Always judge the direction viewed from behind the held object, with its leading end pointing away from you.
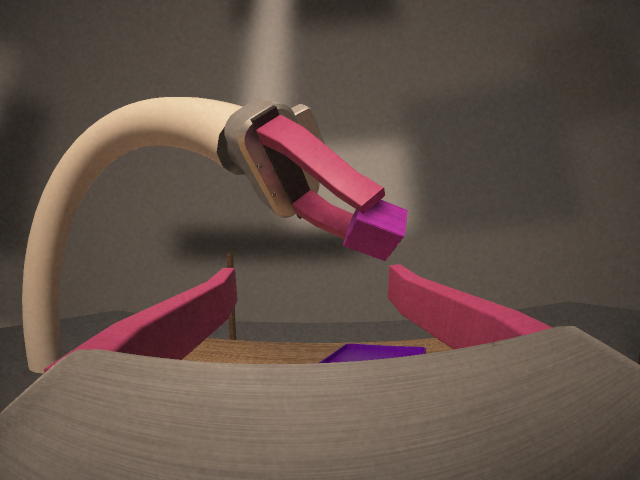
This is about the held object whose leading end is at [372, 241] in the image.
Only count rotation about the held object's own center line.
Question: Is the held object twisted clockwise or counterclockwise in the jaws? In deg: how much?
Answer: 27 degrees counterclockwise
